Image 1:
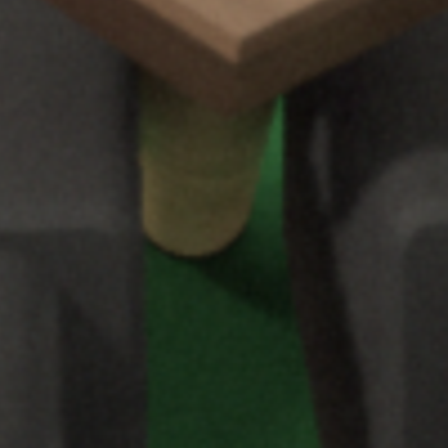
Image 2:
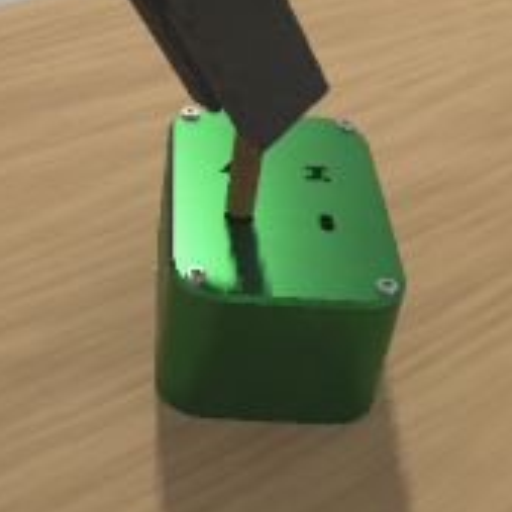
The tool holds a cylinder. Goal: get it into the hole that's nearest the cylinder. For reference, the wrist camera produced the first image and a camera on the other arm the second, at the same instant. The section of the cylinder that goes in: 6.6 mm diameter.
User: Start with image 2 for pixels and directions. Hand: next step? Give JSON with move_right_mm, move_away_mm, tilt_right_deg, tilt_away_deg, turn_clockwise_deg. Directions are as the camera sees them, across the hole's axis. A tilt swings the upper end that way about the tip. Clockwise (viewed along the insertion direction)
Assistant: {"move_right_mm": 0.1, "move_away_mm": 0.0, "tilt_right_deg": 0, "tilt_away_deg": 0, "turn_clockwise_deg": 0}
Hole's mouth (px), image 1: (192, 201)
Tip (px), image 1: (192, 194)
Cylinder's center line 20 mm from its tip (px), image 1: (202, 117)
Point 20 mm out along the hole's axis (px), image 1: (203, 126)
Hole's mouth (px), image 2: (238, 217)
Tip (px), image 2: (239, 207)
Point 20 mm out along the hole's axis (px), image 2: (250, 138)
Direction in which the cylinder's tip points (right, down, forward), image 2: [-0.01, 0.87, 0.50]
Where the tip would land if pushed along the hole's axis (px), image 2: (238, 217)
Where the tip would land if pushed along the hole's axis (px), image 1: (191, 202)
